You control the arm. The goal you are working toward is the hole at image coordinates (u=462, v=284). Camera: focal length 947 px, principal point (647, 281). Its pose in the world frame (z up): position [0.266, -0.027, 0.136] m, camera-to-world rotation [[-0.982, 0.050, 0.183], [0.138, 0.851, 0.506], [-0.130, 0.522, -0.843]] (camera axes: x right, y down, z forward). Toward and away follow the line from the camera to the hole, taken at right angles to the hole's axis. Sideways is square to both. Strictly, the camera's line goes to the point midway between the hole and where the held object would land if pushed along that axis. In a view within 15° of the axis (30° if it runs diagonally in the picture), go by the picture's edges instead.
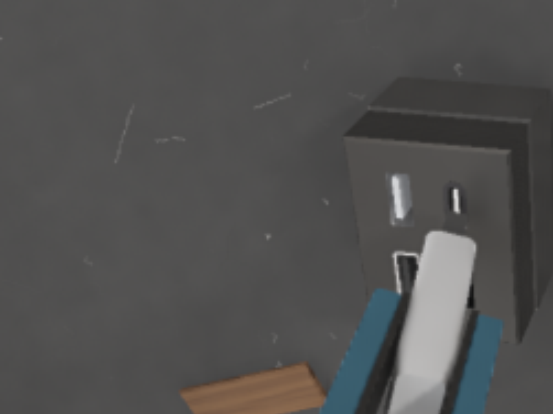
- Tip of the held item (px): (451, 236)
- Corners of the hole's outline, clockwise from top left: (448, 258), (471, 260), (475, 308), (453, 306)
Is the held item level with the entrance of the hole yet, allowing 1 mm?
No
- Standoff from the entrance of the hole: 9 mm
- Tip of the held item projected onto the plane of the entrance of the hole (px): (464, 216)
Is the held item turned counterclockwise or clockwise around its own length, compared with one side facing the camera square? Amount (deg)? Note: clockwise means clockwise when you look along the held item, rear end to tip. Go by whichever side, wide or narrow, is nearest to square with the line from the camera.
Clockwise, 1°
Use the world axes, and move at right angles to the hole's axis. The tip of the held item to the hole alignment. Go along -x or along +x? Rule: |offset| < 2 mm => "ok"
+x
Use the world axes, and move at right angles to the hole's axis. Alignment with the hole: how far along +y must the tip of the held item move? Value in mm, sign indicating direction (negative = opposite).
16
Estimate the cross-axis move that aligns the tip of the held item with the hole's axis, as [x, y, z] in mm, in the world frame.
[4.7, 16.5, 0.0]
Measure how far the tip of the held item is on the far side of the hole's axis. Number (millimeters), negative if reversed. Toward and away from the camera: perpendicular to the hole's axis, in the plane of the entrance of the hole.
-16
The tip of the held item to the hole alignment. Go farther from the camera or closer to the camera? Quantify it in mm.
Farther, 16 mm
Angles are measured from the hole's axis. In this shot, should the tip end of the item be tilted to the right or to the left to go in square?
It should be tilted to the right.
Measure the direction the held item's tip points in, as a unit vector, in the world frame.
[0.19, -0.04, -0.98]
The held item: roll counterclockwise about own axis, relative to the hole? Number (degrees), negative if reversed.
-16
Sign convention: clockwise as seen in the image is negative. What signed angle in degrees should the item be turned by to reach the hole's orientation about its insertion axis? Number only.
16
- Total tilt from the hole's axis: 11°
